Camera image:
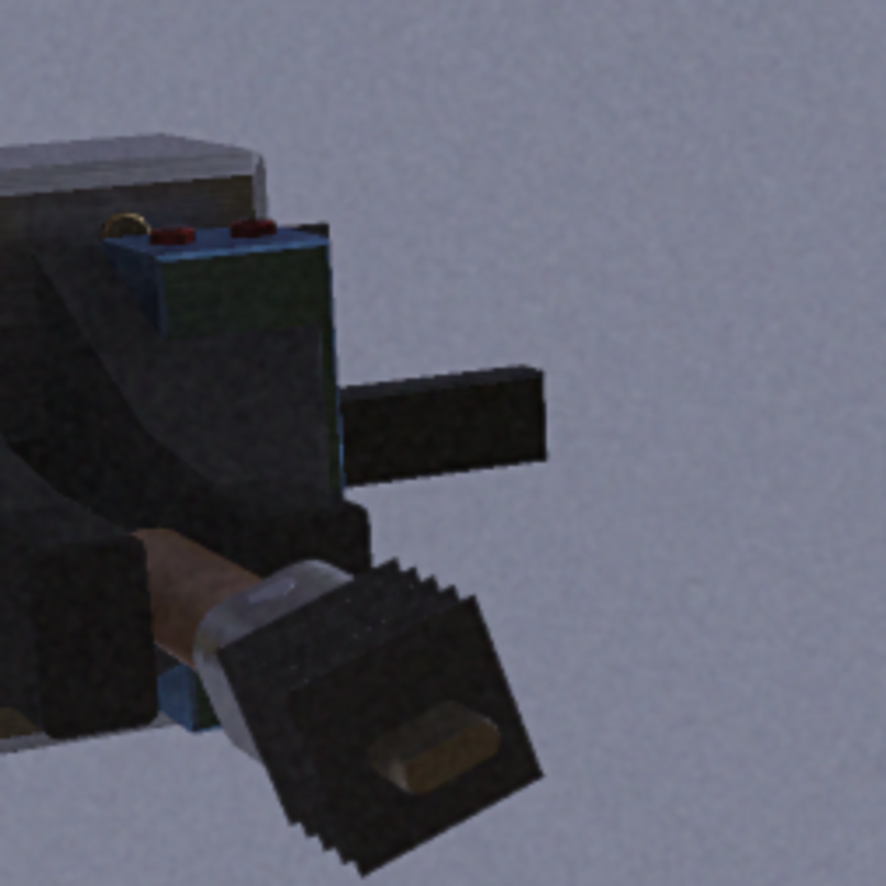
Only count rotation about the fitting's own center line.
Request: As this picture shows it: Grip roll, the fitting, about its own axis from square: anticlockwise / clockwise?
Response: Anticlockwise

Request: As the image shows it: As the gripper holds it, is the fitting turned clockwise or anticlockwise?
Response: Anticlockwise
